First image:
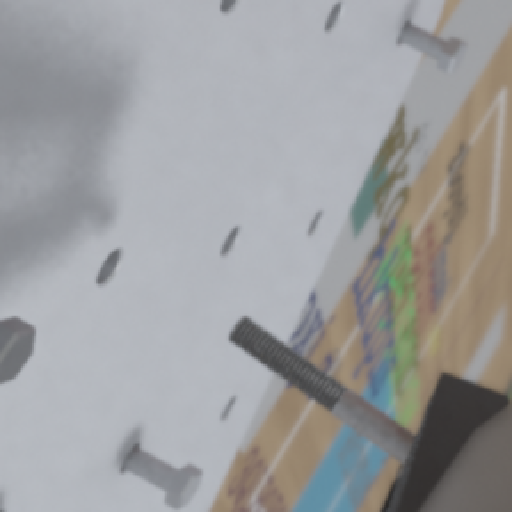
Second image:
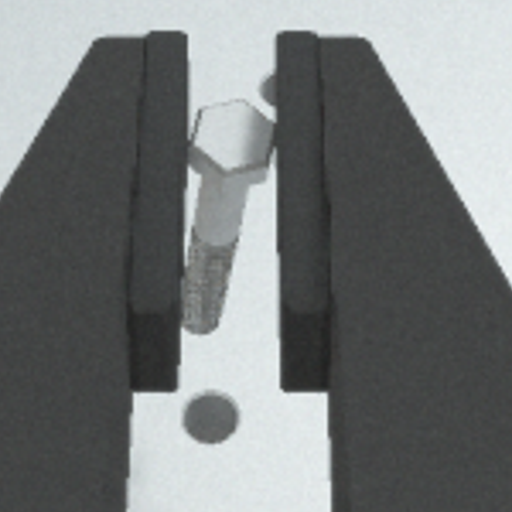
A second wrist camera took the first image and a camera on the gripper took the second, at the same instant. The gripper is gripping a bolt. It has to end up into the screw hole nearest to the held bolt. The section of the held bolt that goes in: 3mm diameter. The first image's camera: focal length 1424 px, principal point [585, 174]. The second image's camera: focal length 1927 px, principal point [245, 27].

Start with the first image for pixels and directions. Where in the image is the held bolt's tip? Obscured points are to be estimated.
[237, 327]
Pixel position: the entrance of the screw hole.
[110, 267]
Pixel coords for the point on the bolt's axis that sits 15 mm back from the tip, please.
[363, 417]
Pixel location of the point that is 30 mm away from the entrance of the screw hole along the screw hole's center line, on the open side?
[381, 411]
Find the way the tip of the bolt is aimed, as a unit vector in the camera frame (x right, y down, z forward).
[-0.83, -0.55, 0.14]
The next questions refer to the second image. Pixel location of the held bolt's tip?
[199, 316]
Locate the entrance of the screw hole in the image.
[210, 416]
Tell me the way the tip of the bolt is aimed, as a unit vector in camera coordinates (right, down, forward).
[-0.11, 0.57, 0.82]
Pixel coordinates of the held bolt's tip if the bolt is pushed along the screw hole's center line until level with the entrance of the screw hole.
[203, 413]
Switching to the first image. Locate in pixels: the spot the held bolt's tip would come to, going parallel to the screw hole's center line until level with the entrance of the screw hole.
[113, 262]
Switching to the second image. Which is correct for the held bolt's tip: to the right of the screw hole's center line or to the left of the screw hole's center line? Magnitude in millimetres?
0.5 mm left
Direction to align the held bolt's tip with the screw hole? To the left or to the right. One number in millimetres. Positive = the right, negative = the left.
0.5
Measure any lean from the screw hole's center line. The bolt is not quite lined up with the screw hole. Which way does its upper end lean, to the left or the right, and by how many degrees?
To the right, 6°
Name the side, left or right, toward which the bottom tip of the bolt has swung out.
left
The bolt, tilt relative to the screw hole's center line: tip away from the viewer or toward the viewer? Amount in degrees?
4° away
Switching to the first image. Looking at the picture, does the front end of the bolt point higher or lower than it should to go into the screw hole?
higher
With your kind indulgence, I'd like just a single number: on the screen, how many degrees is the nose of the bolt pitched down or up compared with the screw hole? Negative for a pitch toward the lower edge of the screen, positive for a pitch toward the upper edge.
+7°
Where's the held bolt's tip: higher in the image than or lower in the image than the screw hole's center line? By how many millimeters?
0.6 mm higher
